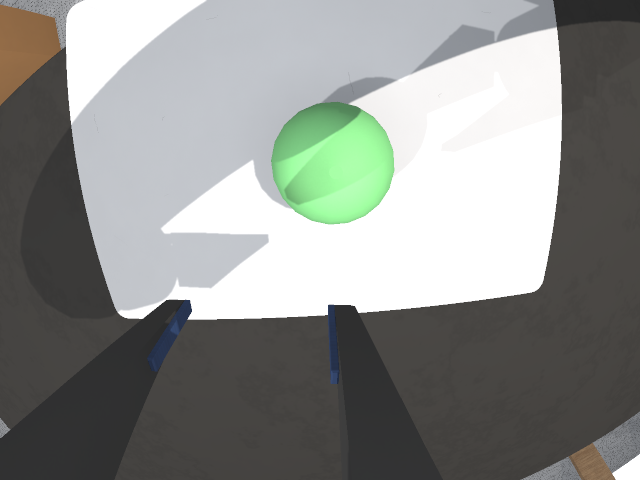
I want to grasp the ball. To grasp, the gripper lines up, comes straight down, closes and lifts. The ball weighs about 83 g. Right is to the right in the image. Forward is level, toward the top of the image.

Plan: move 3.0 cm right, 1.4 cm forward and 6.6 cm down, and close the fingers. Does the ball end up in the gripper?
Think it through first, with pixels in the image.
Open fingertips: (286, 215) and (382, 216)
Their height above the table: 4.1 cm
Way in: clear.
The fingers overlap it by 1.2 cm from their tips.
They only catch its edge, so the first finger pushes it aside.
Answer: No
